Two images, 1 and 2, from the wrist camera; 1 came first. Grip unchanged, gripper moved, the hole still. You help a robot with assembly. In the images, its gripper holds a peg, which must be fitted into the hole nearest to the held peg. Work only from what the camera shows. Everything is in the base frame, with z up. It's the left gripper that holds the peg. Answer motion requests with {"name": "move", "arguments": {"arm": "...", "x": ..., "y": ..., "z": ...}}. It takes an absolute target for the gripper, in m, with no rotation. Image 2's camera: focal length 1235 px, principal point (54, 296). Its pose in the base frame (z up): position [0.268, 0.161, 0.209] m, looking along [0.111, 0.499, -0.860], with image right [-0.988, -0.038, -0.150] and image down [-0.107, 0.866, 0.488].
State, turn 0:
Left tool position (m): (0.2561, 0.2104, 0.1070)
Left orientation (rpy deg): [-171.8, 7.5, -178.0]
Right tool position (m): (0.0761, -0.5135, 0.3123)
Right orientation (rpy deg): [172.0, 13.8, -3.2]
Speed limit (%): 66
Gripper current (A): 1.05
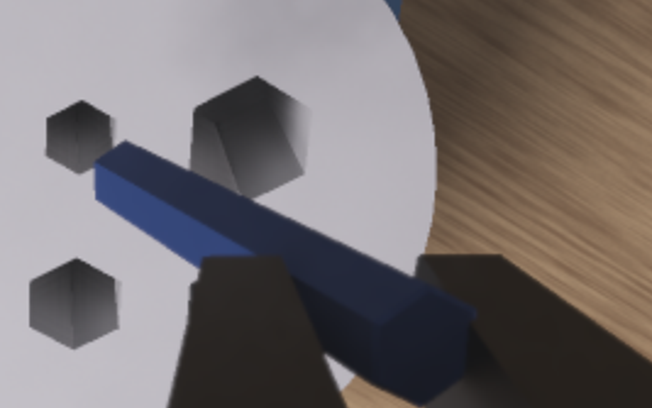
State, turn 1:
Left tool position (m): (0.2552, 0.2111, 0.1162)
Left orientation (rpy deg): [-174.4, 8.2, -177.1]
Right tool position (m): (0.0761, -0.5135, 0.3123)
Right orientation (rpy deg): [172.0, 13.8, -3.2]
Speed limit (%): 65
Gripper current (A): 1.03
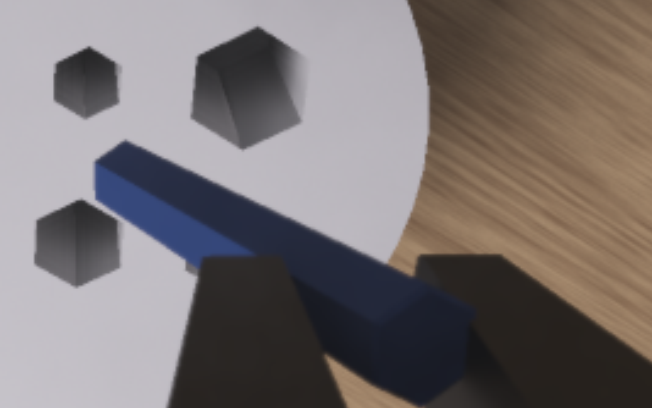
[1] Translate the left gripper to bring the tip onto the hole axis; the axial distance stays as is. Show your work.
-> Now at (0.2552, 0.2111, 0.1162)
Move by (0.0043, -0.0023, 0.0006)
x: 0.2552 + 0.0043 = 0.2595
y: 0.2111 - 0.0023 = 0.2088
z: 0.1162 + 0.0006 = 0.1168
So: {"name": "move", "arguments": {"arm": "left", "x": 0.2595, "y": 0.2088, "z": 0.1168}}
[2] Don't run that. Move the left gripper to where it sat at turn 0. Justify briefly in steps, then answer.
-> Now at (0.2552, 0.2111, 0.1162)
Move by (0.0009, -0.0007, -0.0092)
x: 0.2552 + 0.0009 = 0.2561
y: 0.2111 - 0.0007 = 0.2104
z: 0.1162 - 0.0092 = 0.1070
So: {"name": "move", "arguments": {"arm": "left", "x": 0.2561, "y": 0.2104, "z": 0.1070}}
